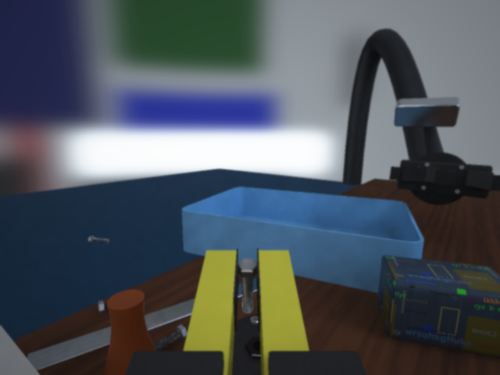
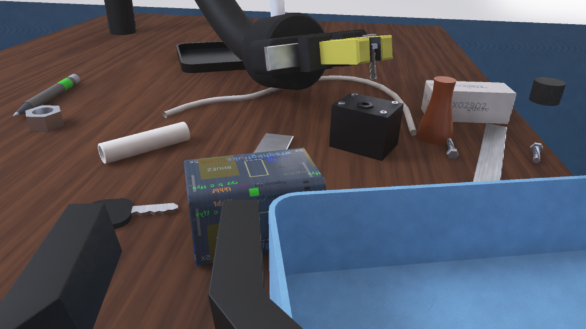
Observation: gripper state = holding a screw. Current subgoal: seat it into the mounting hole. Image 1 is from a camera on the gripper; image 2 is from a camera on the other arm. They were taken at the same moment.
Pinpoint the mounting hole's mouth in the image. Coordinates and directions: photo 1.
(259, 345)
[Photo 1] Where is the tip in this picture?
(247, 309)
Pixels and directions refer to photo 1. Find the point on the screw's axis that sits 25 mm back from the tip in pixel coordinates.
(247, 265)
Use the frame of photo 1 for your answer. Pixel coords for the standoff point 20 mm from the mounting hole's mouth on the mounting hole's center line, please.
(259, 306)
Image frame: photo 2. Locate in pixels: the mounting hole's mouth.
(365, 104)
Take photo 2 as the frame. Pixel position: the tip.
(373, 78)
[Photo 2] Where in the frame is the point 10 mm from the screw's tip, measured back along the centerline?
(372, 65)
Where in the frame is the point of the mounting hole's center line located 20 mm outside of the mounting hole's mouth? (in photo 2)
(368, 78)
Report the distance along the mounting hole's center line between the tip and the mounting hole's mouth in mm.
19 mm
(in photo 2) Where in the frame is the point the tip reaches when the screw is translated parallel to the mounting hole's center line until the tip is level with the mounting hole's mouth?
(370, 102)
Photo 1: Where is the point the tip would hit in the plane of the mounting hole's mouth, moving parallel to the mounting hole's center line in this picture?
(247, 345)
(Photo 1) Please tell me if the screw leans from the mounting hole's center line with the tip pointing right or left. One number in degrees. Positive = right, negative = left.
0.0
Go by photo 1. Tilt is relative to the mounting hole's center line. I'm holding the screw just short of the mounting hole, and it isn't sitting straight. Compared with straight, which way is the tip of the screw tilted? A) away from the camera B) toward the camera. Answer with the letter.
A
